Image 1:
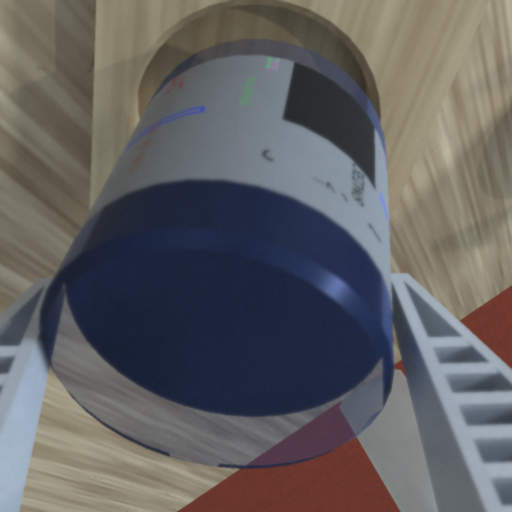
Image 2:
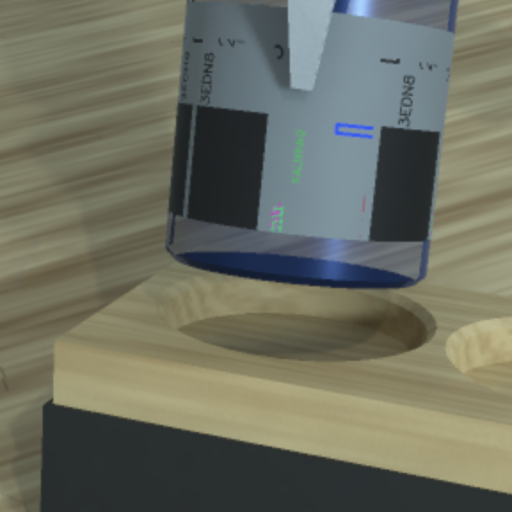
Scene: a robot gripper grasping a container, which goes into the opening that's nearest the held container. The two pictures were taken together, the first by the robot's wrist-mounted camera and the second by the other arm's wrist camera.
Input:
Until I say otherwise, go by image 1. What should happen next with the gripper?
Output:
Tilt the container's back end 10° right, pivoting on its leading end. Shift the container 2 mm left and 1 mm toward the camera. Then guide it straight in.
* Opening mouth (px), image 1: (254, 133)
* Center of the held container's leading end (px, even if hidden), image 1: (263, 159)
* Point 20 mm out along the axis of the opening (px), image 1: (258, 175)
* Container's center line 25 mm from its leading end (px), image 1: (250, 217)
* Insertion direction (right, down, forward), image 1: [-0.06, -0.72, 0.70]
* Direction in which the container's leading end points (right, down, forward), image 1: [0.11, -0.71, 0.70]
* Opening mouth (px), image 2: (297, 311)
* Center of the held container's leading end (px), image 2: (295, 269)
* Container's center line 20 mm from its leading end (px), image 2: (304, 183)
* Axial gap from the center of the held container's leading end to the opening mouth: 11 mm
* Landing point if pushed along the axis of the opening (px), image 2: (292, 313)
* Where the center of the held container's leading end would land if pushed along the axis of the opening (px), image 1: (261, 137)
